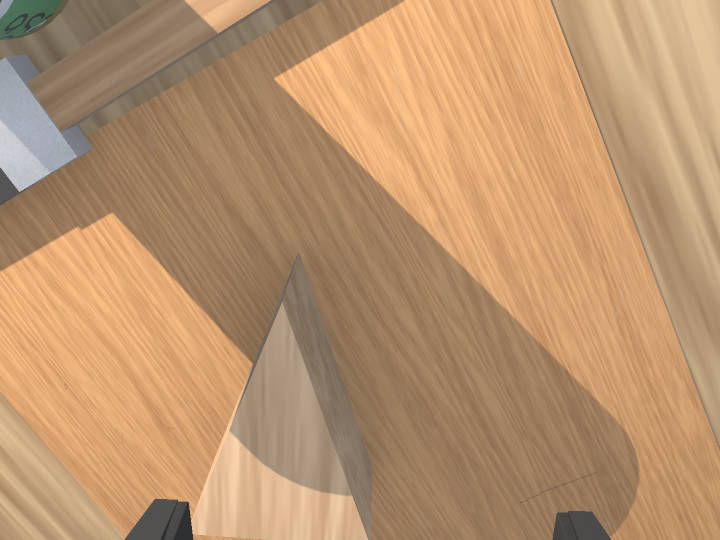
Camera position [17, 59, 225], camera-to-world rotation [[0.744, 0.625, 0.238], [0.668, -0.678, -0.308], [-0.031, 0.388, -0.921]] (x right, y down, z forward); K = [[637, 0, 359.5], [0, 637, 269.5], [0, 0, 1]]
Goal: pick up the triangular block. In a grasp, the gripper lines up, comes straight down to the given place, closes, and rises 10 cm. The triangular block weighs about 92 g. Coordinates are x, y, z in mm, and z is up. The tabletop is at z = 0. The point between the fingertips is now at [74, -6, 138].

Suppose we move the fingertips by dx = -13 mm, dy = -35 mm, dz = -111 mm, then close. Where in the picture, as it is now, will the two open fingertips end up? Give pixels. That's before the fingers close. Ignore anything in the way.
[189, 322] and [371, 326]

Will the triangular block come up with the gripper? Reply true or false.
true
